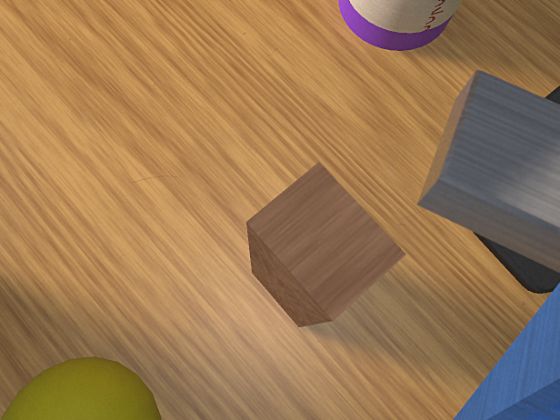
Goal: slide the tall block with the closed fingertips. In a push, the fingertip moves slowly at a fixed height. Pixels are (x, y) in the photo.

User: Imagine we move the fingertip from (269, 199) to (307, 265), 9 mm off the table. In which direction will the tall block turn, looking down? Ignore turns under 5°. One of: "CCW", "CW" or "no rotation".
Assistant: CW
